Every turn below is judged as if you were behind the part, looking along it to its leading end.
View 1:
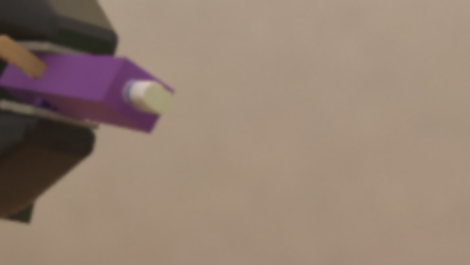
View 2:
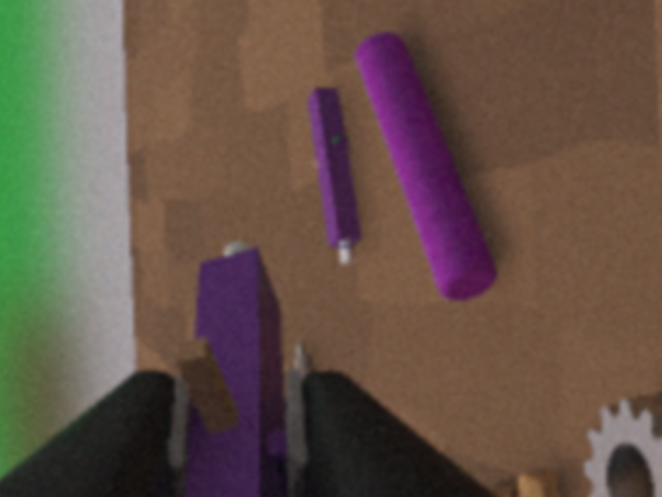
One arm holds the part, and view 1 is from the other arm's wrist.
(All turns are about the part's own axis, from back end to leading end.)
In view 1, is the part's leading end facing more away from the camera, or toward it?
Toward
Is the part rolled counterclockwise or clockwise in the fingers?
Counterclockwise
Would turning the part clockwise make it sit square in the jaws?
Yes
